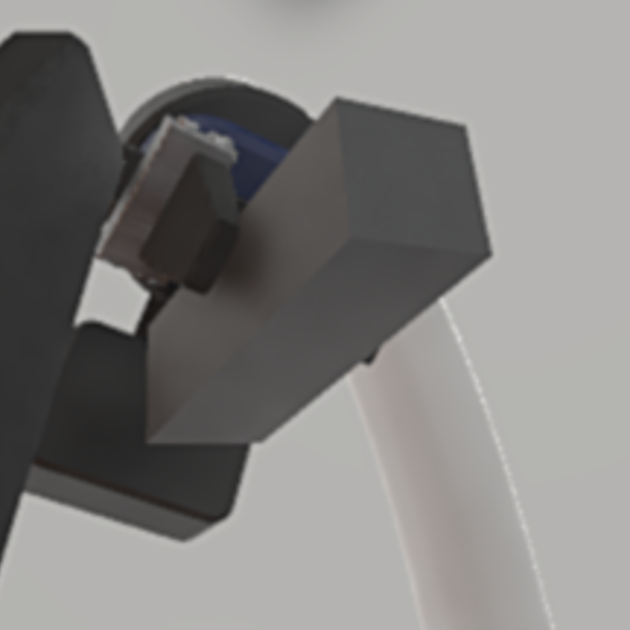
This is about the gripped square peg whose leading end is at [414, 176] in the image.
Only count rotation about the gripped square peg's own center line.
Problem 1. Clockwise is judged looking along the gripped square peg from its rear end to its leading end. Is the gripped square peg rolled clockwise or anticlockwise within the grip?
clockwise

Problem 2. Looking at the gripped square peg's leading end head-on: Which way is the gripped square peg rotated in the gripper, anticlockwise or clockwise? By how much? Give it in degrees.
18 degrees anticlockwise

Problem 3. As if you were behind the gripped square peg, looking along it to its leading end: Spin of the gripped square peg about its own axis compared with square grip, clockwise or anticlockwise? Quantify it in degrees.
18 degrees clockwise

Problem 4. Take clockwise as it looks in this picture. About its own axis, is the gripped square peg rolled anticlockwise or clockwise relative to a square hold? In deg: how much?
18 degrees anticlockwise
